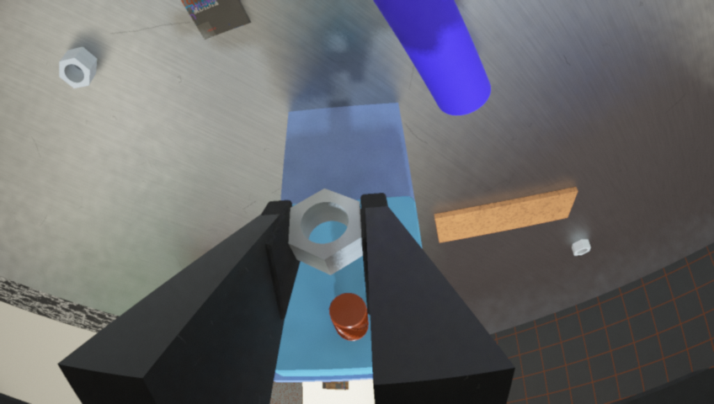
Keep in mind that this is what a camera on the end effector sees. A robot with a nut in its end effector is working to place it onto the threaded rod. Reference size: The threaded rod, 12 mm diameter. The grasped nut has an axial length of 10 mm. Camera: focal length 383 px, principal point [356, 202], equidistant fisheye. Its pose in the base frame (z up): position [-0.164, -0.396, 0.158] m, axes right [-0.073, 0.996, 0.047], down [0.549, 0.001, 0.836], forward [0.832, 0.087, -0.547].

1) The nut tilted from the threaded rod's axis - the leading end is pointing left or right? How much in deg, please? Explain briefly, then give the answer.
Leading end at [330, 240]
10 mm back along its center line: [324, 222]
If it were straight, that would be at [325, 222]
The difference has a component of 1.1 px left
At about 3.76 px/mm, that's 1.1 / 3.76 = 0.3 mm
Its tail end leans asin(0.3 / 10) = 2° that way, so its leading end points right
Final answer: right, 2°

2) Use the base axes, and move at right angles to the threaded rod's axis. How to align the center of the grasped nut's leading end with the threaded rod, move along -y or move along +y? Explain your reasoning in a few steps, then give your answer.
Move right ≈ -0.6 mm, along [-0.13, 0.97, -0.22]
Move farther from the camera ≈ -16.4 mm, along [0.03, -0.22, -0.97]
y: -0.6 × 0.97 + -16.4 × -0.22 = 3.0 mm
Final answer: +y

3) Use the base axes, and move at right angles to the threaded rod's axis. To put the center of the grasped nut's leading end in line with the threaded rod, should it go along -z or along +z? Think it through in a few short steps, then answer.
Move right ≈ -0.6 mm, along [-0.13, 0.97, -0.22]
Move farther from the camera ≈ -16.4 mm, along [0.03, -0.22, -0.97]
z: -0.6 × -0.22 + -16.4 × -0.97 = 16.0 mm
Final answer: +z

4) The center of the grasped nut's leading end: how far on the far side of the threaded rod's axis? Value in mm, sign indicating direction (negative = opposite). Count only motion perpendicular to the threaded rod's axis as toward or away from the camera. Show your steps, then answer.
Leading end at [330, 240], threaded rod at [347, 309]
Gap along the axis ≈ 16.1 mm
Pushed straight on, it lands at [336, 262]
Its miss has a component of 48.2 px farther from the camera
Scale that way ≈ 2.94 px/mm
Offset = 48.2 / 2.94 = 16.4 mm
Final answer: 16.4

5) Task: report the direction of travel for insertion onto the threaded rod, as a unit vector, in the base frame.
[0.99, 0.14, 0.00]

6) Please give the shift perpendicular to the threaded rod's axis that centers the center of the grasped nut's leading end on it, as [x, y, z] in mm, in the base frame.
[-0.4, 3.0, 16.1]
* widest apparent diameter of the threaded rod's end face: 37 px
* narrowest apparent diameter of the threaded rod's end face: 35 px
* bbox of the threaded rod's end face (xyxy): [329, 292, 366, 327]
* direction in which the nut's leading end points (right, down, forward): [0.10, 0.56, 0.82]
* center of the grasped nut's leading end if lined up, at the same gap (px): [342, 292]
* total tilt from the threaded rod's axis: 2°
